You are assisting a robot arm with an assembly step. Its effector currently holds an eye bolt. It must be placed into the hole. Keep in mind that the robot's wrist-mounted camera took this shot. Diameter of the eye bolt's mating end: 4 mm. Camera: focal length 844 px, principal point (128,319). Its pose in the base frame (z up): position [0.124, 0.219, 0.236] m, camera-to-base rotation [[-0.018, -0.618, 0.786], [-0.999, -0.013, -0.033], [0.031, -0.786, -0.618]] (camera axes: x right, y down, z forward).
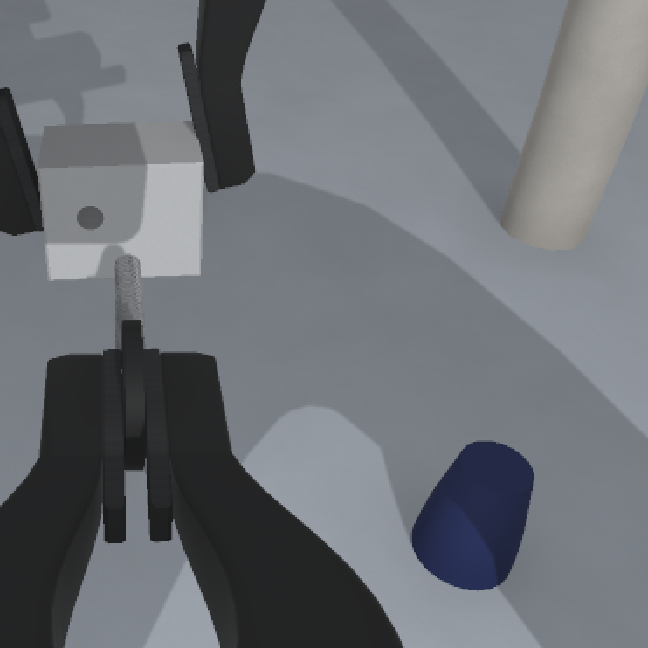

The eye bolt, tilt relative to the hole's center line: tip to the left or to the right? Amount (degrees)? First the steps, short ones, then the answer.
Tip at (127,264)
30 mm back along its center line: (132,394)
If it were straight, that would be at (132,394)
The difference has a component of 0.0 px to the right
At about 8.31 px/mm, that's 0.0 / 8.31 = 0.0 mm
Its rear end leans asin(0.0 / 30) = 0° that way
Answer: 0°
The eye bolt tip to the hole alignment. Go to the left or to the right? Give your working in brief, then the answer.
Tip at (127,264), hole at (90,217)
Gap along the axis ≈ 16.6 mm
Pushed straight in, it lands at (125,212)
Its miss has a component of 35.5 px to the right
Scale that way ≈ 6.03 px/mm
Offset = 35.5 / 6.03 = 5.9 mm
Answer: Left
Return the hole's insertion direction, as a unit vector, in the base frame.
[1.00, 0.00, -0.05]
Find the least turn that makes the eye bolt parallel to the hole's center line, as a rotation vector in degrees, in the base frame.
[0, 0, 0]
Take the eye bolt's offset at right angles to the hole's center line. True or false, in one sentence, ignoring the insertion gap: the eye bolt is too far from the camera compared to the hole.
False, it is not too far from the camera.
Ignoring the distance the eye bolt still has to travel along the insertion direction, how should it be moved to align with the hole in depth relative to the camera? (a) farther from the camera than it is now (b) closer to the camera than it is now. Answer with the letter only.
a
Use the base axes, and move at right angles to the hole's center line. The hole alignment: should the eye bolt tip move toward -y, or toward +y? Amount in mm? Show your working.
Move to the right ≈ -5.9 mm, along [0.00, -1.00, 0.02]
Move away from the viewer ≈ 1.0 mm, along [-0.05, -0.02, -1.00]
y: -5.9 × -1.0 + 1.0 × -0.02 = 5.9 mm
Answer: 5.9 mm +y
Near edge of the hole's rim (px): (90,206)
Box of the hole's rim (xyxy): [76, 206, 103, 229]
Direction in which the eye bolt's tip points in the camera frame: [-0.02, -0.57, 0.82]
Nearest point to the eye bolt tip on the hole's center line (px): (88,270)
